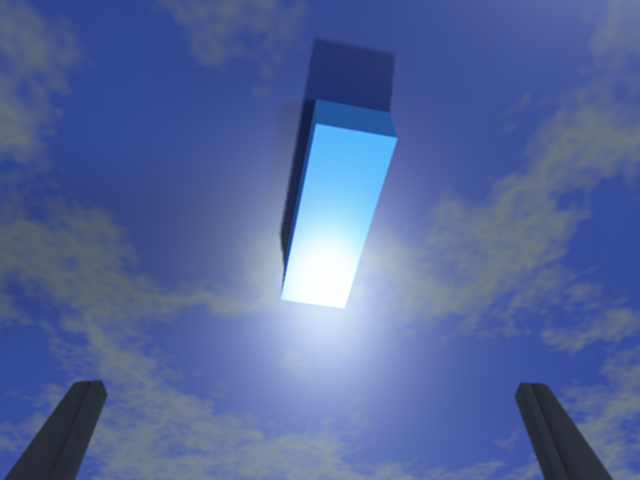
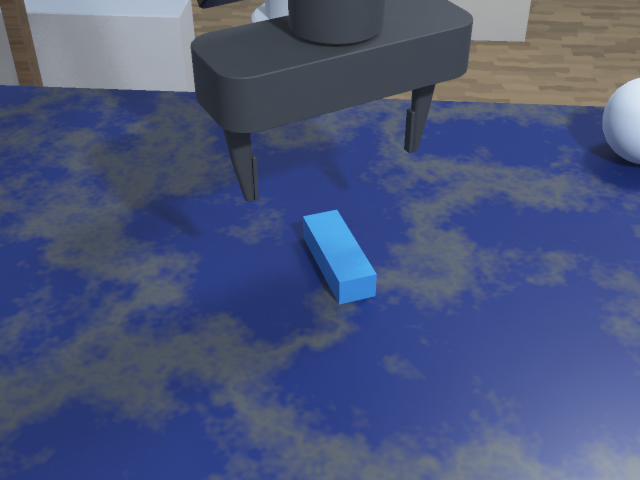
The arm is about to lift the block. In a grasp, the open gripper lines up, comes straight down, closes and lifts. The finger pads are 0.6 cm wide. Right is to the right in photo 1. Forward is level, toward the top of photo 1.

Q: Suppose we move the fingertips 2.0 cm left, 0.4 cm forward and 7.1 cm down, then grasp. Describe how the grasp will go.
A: It's held firmly, and lifts cleanly.

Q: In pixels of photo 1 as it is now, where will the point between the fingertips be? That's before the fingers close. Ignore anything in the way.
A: (256, 212)

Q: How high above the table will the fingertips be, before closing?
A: 0.6 cm
